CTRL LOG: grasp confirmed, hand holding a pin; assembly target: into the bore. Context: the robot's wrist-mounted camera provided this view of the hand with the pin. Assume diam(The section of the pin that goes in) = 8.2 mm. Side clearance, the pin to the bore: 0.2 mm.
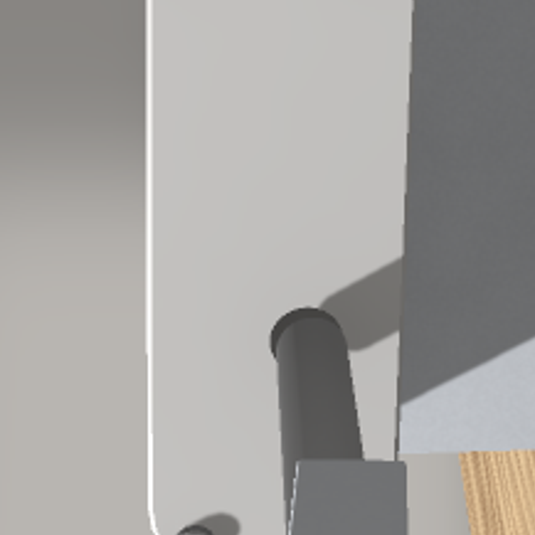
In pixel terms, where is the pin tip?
(311, 350)

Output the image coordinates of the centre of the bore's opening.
(306, 340)

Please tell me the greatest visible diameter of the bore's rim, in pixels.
73

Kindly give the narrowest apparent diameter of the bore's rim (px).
65

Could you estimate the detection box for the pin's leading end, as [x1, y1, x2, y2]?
[276, 317, 347, 382]

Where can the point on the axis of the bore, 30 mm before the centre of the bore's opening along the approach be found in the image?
(315, 488)

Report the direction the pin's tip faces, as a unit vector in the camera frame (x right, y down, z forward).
[-0.15, -0.22, 0.96]

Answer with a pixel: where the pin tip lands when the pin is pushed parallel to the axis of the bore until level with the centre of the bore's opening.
(311, 341)

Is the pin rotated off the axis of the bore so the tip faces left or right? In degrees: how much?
1° left

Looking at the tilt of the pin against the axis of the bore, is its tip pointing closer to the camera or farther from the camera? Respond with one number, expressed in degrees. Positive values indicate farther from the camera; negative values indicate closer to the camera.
+2
